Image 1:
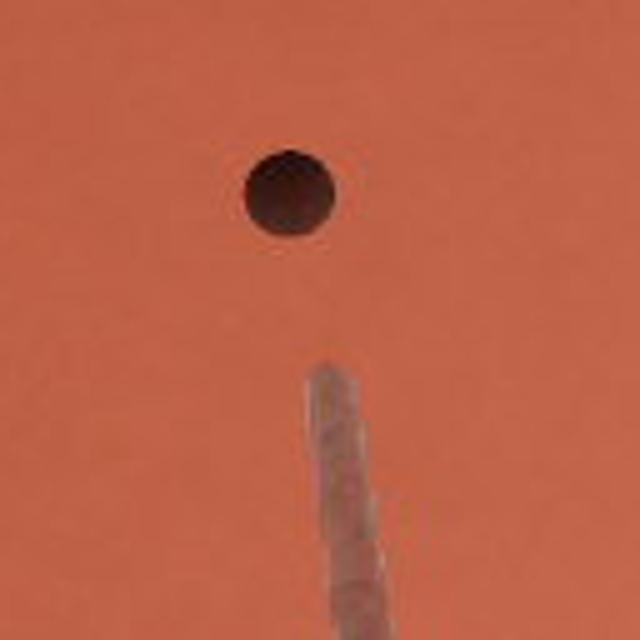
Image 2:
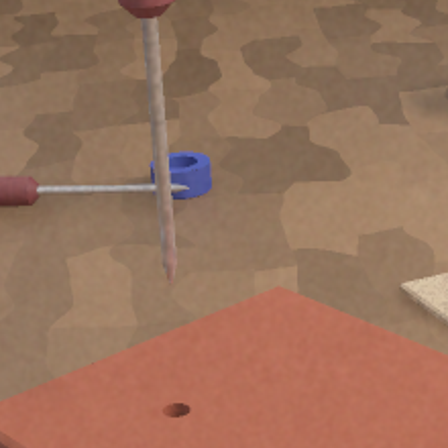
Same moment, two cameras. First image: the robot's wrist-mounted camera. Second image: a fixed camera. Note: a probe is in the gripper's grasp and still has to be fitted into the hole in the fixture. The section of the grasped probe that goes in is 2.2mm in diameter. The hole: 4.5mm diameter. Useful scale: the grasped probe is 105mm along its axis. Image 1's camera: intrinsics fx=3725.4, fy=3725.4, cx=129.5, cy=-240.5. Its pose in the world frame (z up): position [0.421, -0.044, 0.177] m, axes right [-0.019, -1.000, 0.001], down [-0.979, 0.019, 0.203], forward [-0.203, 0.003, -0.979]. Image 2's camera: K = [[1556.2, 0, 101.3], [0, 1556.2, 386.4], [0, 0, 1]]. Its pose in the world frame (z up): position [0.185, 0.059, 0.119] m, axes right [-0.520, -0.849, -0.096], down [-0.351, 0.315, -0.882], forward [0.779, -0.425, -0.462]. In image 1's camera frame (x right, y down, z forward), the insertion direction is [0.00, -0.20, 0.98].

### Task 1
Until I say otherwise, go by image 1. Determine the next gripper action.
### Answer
It's lined up and straight, so guide it straight in.
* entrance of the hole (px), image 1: [289, 194]
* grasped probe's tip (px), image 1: [324, 363]
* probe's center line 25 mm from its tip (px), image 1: [359, 612]
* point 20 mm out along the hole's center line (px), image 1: [309, 341]
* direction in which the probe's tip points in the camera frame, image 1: [0.00, -0.20, 0.98]
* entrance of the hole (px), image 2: [176, 410]
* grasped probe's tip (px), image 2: [171, 283]
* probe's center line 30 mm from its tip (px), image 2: [154, 86]
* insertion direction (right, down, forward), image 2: [0.10, 0.88, 0.46]
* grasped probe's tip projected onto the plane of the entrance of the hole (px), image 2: [181, 410]
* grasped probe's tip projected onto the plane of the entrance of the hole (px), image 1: [301, 205]
